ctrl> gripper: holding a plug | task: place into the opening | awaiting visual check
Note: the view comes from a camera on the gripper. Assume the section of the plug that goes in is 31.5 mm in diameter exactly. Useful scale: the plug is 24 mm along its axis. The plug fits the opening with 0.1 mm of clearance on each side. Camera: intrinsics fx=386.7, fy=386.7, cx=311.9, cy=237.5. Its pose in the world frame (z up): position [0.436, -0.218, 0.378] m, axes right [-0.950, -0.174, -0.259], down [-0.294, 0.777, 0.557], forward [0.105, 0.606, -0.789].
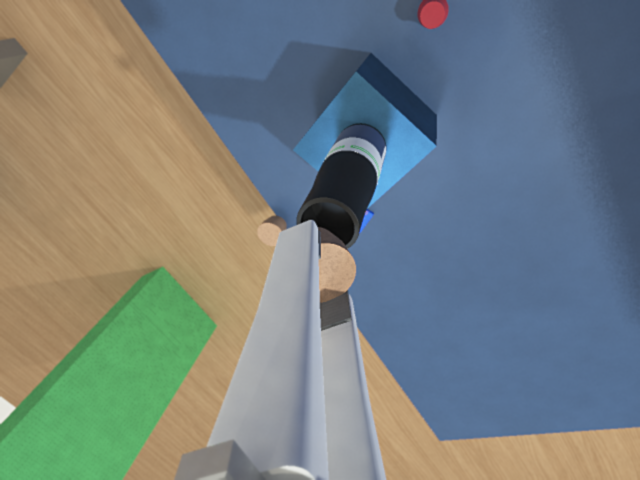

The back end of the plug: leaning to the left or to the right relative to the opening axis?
Right

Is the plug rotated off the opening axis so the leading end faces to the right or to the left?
Left

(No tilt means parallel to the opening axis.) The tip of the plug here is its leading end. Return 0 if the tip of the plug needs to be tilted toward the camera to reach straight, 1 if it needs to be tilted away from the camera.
0

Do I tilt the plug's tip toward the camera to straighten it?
Yes.

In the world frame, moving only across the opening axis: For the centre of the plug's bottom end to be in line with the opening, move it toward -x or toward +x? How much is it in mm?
-x, 2.1 mm

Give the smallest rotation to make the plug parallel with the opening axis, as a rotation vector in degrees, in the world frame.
[-11, 22, 0]

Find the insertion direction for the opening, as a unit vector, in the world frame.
[0.00, 0.00, -1.00]

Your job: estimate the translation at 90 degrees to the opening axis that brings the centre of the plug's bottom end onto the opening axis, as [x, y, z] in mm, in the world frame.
[-2.1, 0.8, 0.0]

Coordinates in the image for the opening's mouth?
(327, 226)

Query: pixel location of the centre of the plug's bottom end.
(313, 248)

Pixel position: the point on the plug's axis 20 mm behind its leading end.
(319, 269)

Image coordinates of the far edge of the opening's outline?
(318, 246)

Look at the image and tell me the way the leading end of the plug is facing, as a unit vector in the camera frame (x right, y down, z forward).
[-0.15, -0.48, 0.86]

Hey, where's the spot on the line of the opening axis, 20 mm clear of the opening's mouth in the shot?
(318, 246)

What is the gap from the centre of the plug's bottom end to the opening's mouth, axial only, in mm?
23.6 mm

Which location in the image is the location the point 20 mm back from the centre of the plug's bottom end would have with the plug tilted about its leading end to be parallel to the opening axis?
(302, 272)

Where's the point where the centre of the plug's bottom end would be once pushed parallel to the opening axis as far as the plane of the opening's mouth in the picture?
(323, 224)

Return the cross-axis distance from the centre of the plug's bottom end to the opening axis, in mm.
2.3 mm
